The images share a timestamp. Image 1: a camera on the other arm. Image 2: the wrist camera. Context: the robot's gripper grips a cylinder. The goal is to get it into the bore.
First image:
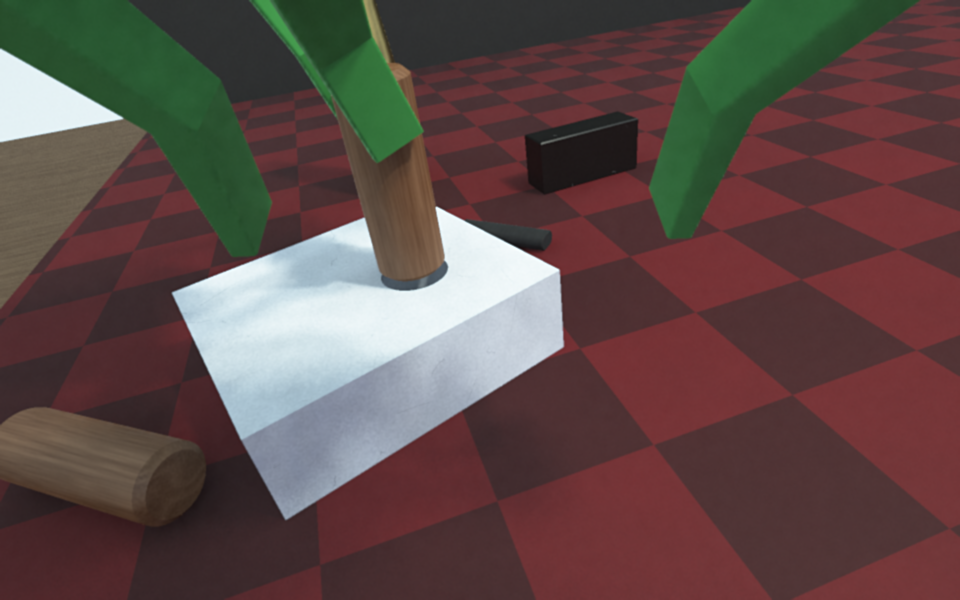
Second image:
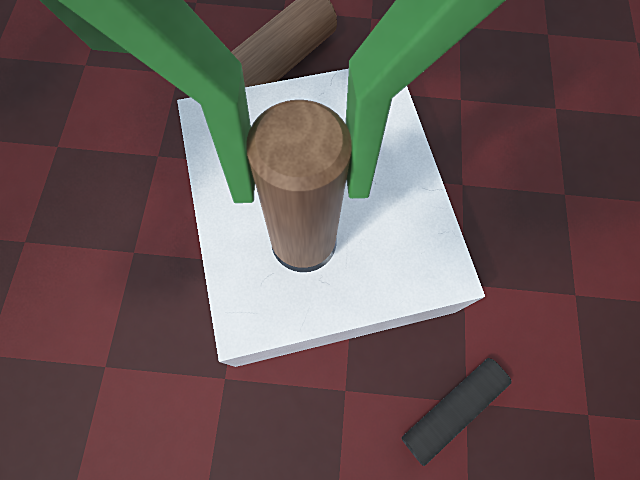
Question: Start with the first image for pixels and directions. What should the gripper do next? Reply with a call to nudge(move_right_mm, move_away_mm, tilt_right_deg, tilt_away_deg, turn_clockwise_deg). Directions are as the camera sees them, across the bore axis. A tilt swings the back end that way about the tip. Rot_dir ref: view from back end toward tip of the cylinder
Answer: nudge(0.1, 0.2, 0, 0, 0)
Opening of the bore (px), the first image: (414, 272)
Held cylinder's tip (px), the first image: (413, 266)
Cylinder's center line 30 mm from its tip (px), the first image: (392, 178)
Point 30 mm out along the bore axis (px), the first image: (394, 185)
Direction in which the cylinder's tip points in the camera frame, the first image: [0.12, 0.82, 0.55]
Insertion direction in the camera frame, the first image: [0.12, 0.82, 0.55]
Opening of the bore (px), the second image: (303, 240)
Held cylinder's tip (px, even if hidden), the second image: (303, 238)
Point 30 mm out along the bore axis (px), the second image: (302, 204)
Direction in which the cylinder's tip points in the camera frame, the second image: [-0.02, 0.33, 0.94]
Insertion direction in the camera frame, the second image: [-0.02, 0.33, 0.94]
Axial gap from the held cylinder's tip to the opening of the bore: 2.2 mm
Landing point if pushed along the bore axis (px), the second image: (303, 240)
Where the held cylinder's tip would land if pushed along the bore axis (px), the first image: (414, 272)
